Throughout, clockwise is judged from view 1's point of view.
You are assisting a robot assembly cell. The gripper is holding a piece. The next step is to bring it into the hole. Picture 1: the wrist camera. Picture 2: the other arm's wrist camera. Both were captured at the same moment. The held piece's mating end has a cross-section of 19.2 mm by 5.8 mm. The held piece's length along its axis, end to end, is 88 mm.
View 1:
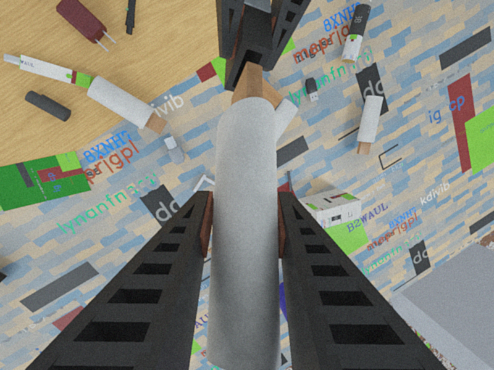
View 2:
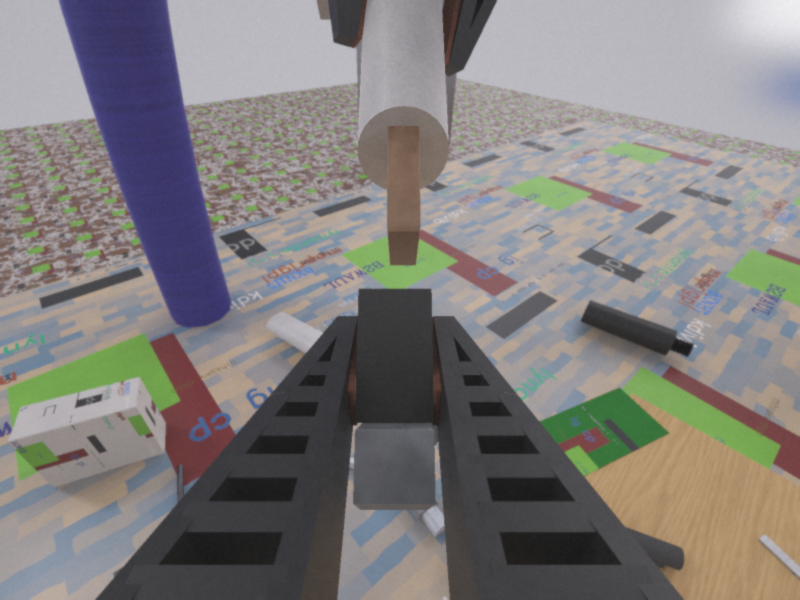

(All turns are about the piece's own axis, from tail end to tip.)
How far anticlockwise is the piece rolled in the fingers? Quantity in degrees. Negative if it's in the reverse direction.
-20
